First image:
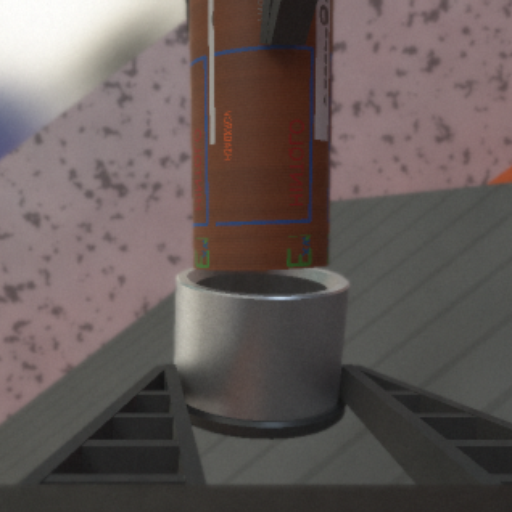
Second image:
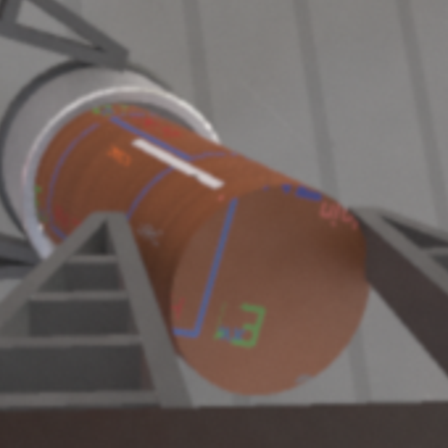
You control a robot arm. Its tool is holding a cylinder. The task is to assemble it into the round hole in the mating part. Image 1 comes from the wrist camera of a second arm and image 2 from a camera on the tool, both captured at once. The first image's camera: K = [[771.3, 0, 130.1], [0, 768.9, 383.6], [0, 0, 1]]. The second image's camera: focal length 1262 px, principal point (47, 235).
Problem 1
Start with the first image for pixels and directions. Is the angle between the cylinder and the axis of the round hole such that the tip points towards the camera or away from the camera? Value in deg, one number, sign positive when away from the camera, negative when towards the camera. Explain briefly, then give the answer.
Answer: If it were straight, the cylinder would be seen about 79° from end-on
It's seen about 87° from end-on
Its rear end leans 87 - 79 = 8° away from the camera, so its tip points towards the camera
=> -8

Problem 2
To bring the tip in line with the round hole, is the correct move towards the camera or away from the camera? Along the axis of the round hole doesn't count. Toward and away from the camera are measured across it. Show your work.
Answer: The first image: tip at (260, 266), round hole at (261, 277)
The second image: tip at (112, 186), round hole at (126, 193)
Let g be the gap along the axis, d the offset away from the first image's camera, and s the offset to the right in the first image
s ≈ -0.4 mm
In the first image it looks 2.0 mm out along the axis: 0.98 g + 0.2 d = 2.0
In the second image it looks -2.2 mm out along the axis: 0.31 g + 0.89 d + 0.34 s = -2.2
Solving: g = 2.7 mm, d = -3.3 mm
=> Away

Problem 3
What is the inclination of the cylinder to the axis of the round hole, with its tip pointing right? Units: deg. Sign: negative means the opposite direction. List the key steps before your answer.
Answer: Tip at (260, 266)
30 mm back along its center line: (260, 95)
If it were straight, that would be at (270, 92)
The difference has a component of 10.6 px left
At about 5.84 px/mm, that's 10.6 / 5.84 = 1.8 mm
Its rear end leans asin(1.8 / 30) = 3° that way, so its tip points right
=> 3

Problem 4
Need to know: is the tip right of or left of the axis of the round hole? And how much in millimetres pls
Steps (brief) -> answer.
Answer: Tip at (260, 266), round hole at (261, 277)
Gap along the axis ≈ 2.7 mm
Pushed straight in, it lands at (259, 281)
Its miss has a component of 2.3 px left
Scale that way ≈ 5.41 px/mm
Offset = 2.3 / 5.41 = 0.4 mm
=> Left, 0.4 mm
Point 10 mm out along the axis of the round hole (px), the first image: (265, 224)
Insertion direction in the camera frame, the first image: [0.00, 0.94, 0.34]
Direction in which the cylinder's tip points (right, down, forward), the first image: [0.03, 0.98, 0.20]
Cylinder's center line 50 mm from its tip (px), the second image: (266, 287)
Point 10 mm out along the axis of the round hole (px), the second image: (141, 209)
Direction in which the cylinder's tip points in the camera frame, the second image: [-0.30, -0.26, 0.92]
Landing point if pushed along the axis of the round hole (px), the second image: (108, 182)

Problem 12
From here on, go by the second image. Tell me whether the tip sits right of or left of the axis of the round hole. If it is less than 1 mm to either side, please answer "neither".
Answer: Left

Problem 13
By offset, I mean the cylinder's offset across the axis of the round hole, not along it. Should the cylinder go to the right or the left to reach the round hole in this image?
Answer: The right
